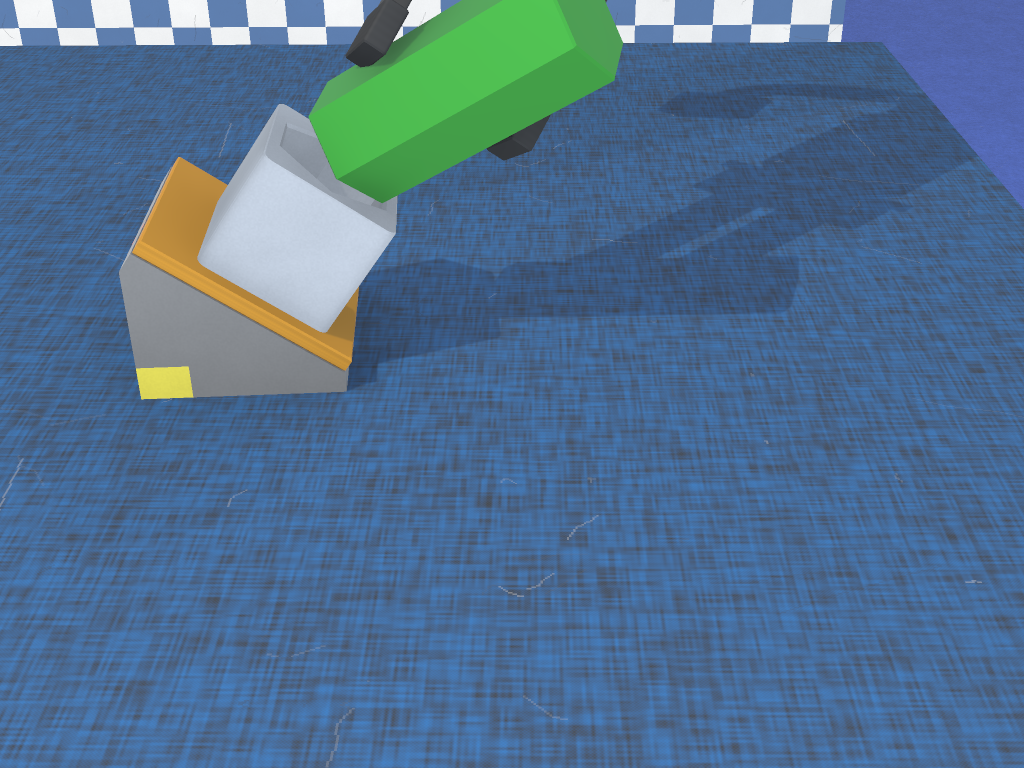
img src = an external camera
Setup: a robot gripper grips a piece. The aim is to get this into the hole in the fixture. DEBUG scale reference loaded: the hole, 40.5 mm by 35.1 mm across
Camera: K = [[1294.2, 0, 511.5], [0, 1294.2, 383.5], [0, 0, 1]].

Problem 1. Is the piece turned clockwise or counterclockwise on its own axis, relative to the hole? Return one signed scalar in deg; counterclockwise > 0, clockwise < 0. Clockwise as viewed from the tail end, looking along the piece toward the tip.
-1

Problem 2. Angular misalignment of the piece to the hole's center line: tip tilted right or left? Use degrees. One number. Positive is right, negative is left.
-22

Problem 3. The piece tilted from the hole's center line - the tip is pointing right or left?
left

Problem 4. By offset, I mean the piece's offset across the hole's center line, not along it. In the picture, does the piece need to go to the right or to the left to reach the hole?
It needs to go to the left.

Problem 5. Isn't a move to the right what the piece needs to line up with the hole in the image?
No

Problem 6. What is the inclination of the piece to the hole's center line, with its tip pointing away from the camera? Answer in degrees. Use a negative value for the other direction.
17

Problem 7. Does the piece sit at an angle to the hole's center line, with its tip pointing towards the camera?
no

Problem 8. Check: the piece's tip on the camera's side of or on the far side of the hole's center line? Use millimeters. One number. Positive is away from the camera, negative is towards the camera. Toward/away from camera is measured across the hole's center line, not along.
0.8

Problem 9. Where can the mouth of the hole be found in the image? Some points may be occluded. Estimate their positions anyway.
(335, 166)

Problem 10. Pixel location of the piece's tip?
(353, 143)

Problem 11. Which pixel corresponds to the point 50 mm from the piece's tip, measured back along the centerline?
(482, 70)

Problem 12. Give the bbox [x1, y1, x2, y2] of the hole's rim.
[283, 126, 385, 206]

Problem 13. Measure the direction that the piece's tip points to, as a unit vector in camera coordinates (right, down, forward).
[-0.80, 0.33, 0.50]

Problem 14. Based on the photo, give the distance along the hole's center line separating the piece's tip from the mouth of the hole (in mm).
8.8 mm

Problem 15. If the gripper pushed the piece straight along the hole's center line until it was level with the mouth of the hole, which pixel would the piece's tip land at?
(338, 166)

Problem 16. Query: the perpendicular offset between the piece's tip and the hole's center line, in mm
1.1 mm
